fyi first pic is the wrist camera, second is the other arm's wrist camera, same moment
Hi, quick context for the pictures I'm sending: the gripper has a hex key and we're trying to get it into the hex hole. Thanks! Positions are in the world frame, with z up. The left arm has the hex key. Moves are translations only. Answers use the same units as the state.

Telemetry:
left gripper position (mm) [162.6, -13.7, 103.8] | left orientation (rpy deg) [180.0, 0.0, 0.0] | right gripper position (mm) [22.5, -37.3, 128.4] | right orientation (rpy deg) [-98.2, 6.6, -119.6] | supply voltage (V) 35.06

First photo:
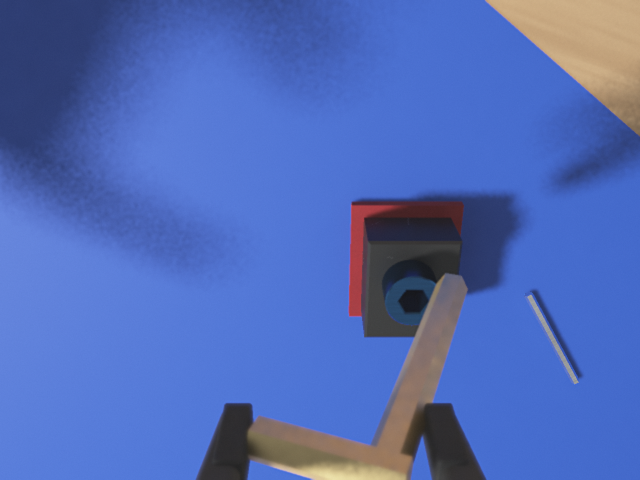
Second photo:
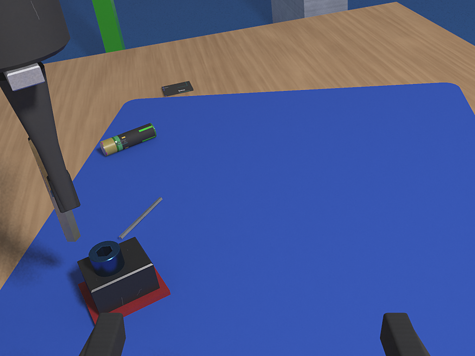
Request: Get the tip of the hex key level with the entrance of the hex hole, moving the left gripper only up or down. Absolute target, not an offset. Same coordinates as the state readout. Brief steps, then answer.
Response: Now at [162.6, -13.7, 103.8]
Move by [0.0, 0.0, -11.7]
x: 162.6 + 0.0 = 162.6
y: -13.7 + 0.0 = -13.7
z: 103.8 - 11.7 = 92.1
=> [162.6, -13.7, 92.1]
